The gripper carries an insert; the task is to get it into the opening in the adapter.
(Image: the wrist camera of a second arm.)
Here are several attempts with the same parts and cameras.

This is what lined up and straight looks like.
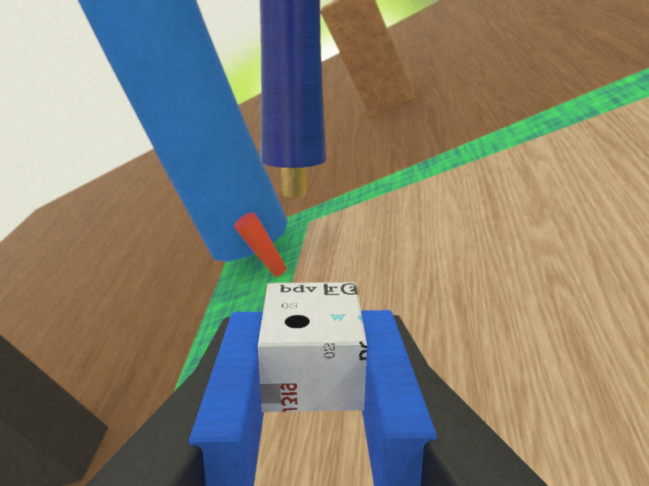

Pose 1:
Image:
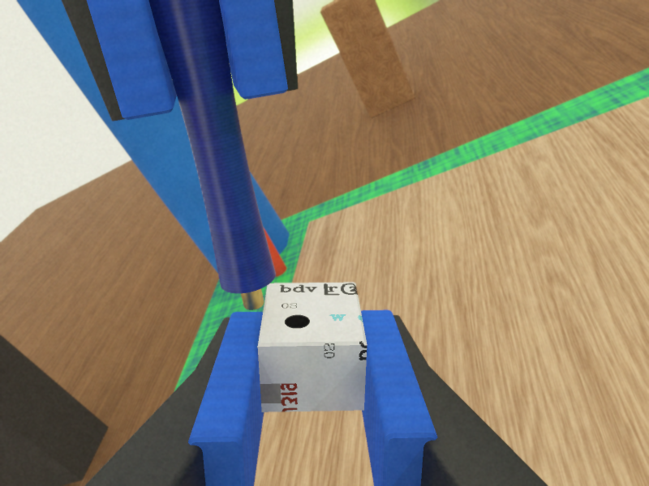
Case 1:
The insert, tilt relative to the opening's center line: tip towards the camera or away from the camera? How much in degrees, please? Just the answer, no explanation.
away, 1°
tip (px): (254, 304)
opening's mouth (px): (297, 321)
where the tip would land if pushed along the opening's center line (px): (254, 306)
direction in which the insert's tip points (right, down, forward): [0.13, 0.89, 0.43]
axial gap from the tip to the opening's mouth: 0 mm

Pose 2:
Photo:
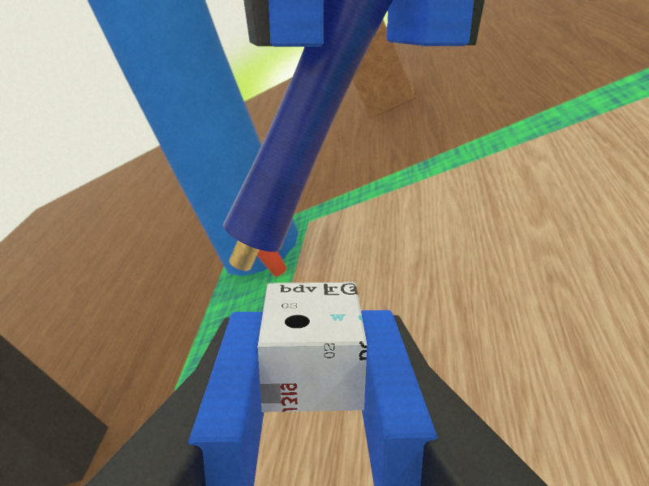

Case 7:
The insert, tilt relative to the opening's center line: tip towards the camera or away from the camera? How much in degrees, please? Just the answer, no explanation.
towards, 2°
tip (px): (239, 265)
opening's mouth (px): (297, 321)
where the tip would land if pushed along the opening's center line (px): (244, 323)
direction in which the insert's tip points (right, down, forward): [-0.42, 0.86, 0.28]
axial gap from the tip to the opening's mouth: 13 mm

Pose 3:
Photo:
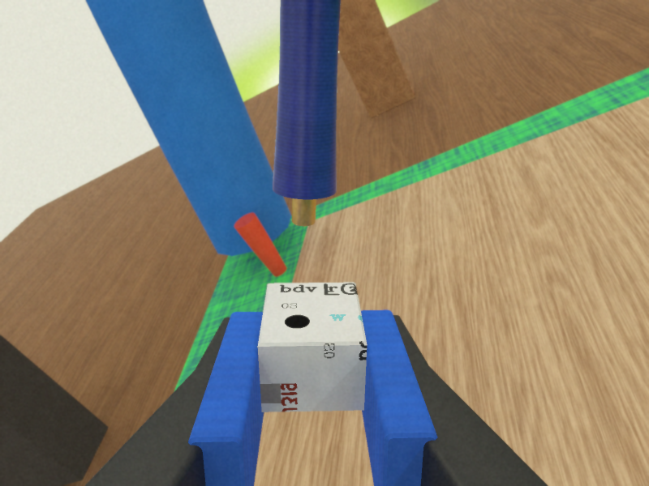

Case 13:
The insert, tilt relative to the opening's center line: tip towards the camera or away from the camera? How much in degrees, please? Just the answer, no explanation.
0°
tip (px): (303, 222)
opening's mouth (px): (297, 321)
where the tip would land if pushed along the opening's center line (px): (305, 320)
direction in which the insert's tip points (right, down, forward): [-0.05, 0.91, 0.41]
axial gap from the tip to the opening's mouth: 22 mm
